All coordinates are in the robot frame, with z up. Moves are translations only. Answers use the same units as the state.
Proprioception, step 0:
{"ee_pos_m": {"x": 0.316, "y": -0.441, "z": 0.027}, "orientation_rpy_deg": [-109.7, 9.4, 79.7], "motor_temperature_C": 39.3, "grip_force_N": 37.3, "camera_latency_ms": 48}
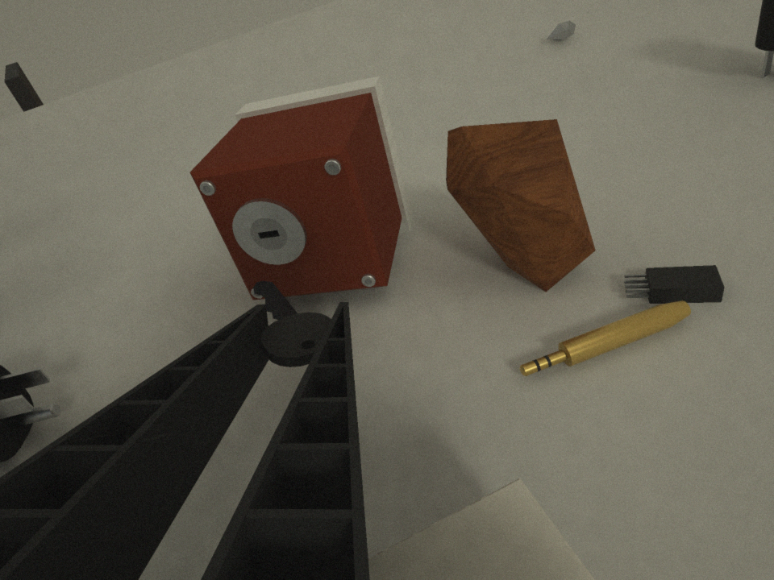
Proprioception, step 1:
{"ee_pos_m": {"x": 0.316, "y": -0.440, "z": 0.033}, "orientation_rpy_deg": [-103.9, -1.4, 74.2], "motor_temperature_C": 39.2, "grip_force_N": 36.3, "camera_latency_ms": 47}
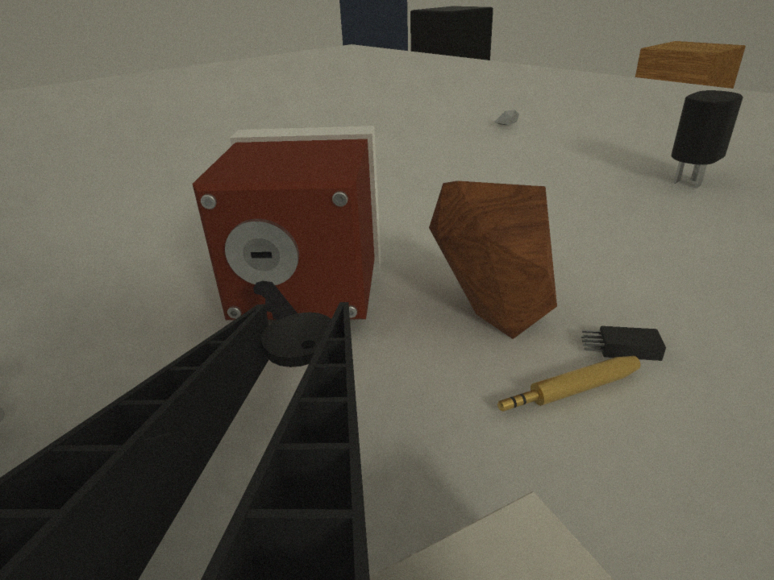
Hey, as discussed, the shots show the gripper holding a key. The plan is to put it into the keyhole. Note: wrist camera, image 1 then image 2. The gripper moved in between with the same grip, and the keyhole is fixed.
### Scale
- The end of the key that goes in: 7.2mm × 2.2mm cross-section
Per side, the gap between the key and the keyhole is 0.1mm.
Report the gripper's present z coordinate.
0.033 m

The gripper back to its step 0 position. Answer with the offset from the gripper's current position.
{"x": 0.000, "y": -0.001, "z": -0.006}

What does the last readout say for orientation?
[-103.9, -1.4, 74.2]
